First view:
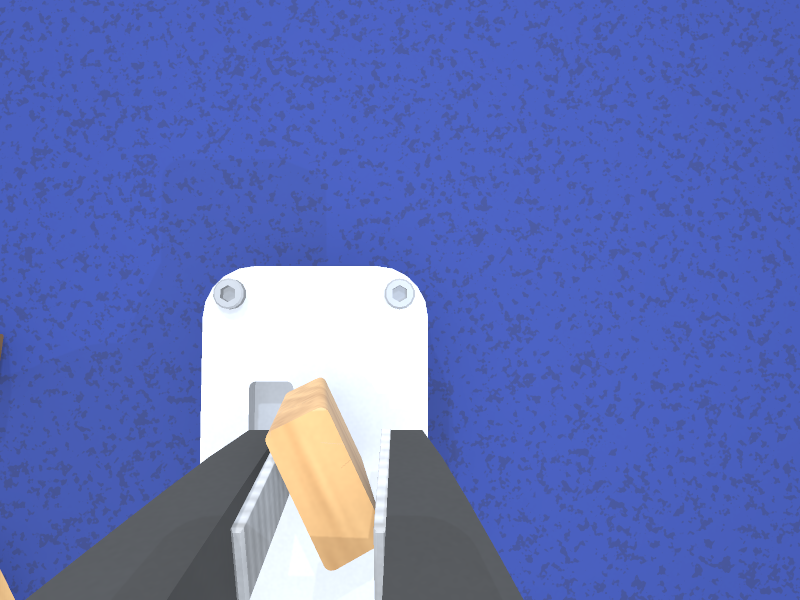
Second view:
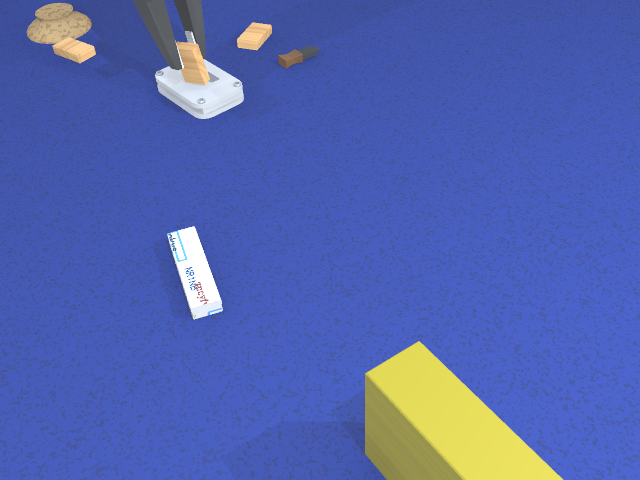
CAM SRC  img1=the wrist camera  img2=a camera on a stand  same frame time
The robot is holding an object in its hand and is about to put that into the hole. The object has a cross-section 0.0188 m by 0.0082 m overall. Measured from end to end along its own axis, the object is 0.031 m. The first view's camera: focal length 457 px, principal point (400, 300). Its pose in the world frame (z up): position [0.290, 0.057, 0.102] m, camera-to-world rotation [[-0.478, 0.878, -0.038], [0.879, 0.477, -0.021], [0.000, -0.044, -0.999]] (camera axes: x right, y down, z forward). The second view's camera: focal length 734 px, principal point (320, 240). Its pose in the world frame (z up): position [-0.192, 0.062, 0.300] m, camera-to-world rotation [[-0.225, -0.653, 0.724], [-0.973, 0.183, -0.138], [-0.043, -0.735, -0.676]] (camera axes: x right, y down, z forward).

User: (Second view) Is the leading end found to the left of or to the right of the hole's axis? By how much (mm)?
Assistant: Left, 8.8 mm

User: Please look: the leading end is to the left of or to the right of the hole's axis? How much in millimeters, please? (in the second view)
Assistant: Left, 8.8 mm

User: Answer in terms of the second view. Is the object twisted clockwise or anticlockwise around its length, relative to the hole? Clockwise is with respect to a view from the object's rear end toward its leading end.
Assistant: Anticlockwise

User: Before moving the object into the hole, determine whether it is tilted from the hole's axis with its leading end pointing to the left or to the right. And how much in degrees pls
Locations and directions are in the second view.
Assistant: Right, 8°

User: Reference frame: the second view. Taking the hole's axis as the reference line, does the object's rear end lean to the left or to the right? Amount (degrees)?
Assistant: Left, 8°

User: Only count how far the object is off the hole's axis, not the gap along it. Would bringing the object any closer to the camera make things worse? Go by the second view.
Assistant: Yes

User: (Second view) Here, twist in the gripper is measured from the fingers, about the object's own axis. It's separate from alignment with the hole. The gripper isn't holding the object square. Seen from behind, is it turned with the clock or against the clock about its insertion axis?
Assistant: It's turned against the clock.

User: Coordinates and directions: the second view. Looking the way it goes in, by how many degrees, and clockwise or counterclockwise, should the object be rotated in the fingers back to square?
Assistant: It should be rotated 25° clockwise back to square.

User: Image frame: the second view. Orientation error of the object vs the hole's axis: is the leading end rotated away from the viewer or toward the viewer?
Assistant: Away

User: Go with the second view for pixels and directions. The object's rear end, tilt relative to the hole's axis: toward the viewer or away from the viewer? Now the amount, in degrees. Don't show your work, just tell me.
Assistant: Toward, 5°
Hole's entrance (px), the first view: (270, 431)
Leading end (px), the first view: (323, 429)
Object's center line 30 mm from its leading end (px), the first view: (326, 485)
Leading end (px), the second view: (197, 80)
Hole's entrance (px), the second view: (208, 76)
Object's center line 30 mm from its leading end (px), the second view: (185, 47)
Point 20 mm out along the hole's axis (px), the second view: (204, 53)
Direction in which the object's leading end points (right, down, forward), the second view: [0.17, 0.64, 0.75]
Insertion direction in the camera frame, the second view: [0.04, 0.74, 0.68]
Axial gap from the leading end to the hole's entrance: 1.4 mm
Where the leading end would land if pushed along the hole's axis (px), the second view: (197, 81)
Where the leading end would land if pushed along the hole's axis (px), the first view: (325, 428)

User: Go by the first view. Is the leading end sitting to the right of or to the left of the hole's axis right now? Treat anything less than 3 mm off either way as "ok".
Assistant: Right
